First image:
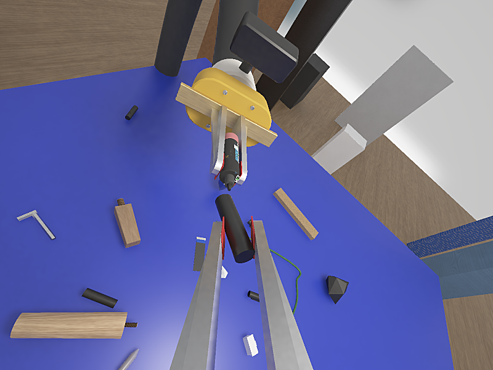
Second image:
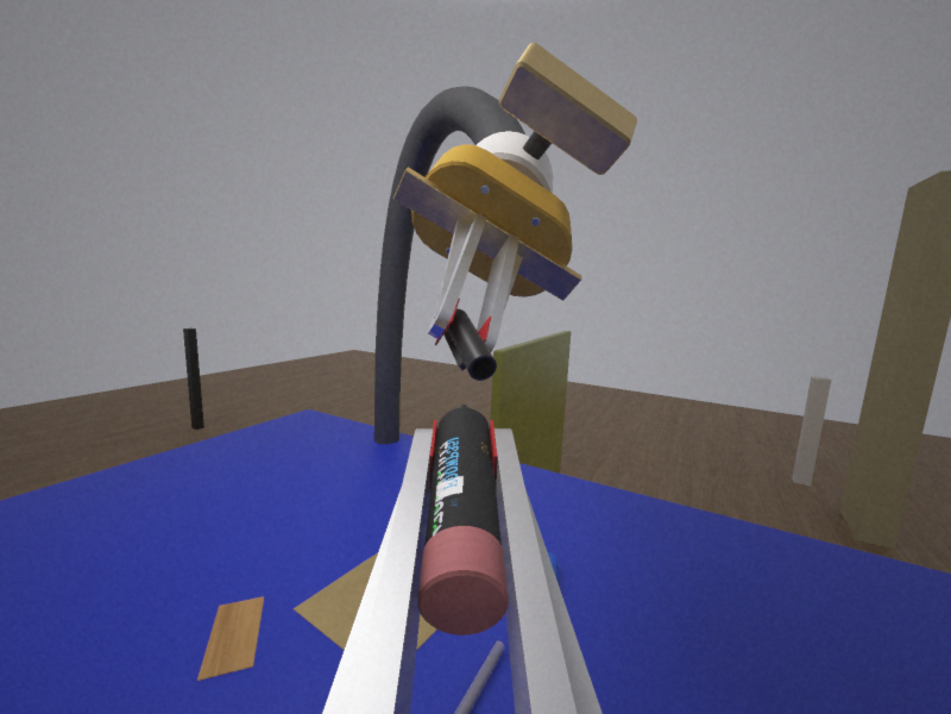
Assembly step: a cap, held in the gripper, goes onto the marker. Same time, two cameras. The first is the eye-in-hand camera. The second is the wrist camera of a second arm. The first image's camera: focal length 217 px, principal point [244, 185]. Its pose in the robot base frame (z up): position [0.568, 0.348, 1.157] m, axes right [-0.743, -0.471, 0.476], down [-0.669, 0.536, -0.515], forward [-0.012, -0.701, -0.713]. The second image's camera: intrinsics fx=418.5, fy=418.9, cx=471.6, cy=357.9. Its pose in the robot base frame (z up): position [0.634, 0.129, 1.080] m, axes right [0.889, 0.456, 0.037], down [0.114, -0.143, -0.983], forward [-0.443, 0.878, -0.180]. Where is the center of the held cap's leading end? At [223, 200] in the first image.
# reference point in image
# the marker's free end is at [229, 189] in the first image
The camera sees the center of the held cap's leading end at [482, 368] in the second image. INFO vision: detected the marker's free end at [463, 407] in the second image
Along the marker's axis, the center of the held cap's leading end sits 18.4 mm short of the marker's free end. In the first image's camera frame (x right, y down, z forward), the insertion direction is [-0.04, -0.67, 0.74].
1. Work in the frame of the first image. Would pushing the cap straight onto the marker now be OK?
No. Swing the cap's rear end 17 degrees left, pivoting on its leading end. Shift the cap 4 mm right and 8 mm away from the camera. Then slide it straight on.
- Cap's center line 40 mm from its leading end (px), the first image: [244, 254]
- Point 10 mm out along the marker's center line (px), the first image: [229, 199]
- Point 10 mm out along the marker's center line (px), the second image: [463, 393]
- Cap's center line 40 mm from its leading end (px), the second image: [456, 321]
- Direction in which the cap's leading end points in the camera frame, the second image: [0.27, 0.50, -0.82]
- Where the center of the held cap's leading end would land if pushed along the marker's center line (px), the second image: [485, 391]
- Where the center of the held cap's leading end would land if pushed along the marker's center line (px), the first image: [224, 180]
